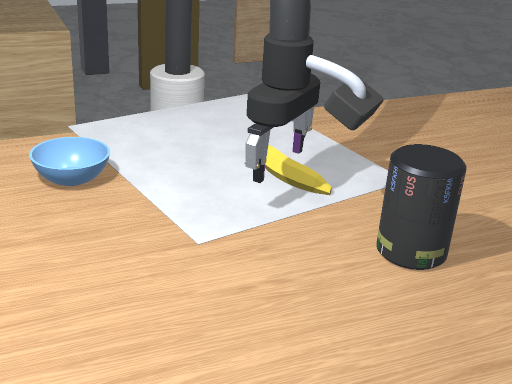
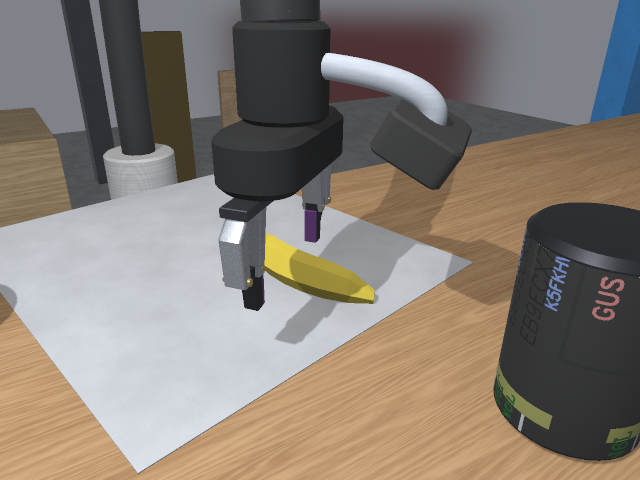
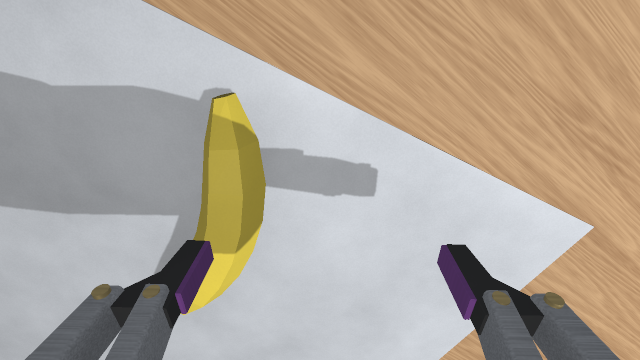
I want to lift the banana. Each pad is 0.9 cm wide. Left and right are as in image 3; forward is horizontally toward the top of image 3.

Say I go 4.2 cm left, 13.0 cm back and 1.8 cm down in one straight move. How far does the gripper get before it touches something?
All the way
